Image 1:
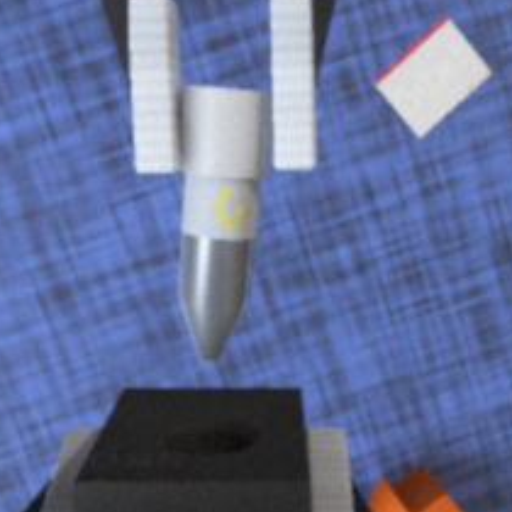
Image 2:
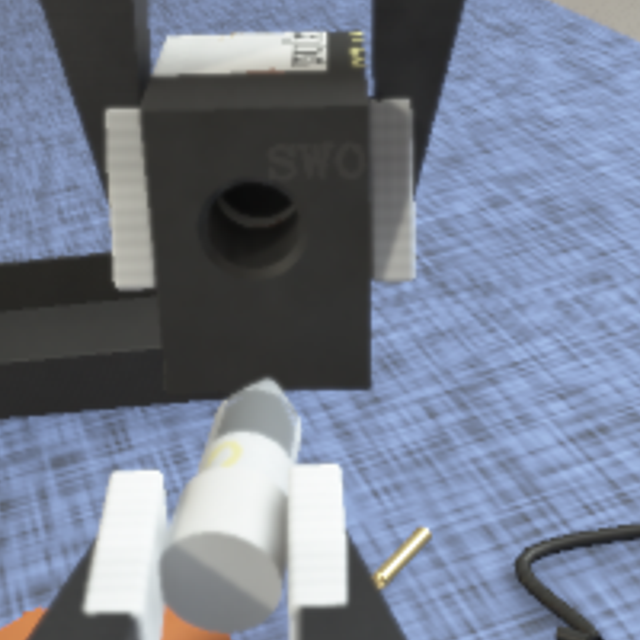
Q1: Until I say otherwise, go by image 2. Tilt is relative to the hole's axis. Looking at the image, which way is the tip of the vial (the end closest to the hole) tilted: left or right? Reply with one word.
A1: right

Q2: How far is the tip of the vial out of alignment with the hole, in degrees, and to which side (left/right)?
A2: 5 degrees, right

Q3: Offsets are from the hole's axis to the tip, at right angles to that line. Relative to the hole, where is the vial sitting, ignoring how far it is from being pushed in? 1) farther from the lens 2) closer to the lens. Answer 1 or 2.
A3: 1

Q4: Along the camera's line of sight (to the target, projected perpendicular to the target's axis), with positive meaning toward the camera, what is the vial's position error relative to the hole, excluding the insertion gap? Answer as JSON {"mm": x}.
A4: {"mm": -23.5}

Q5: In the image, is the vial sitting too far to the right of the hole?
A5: Yes
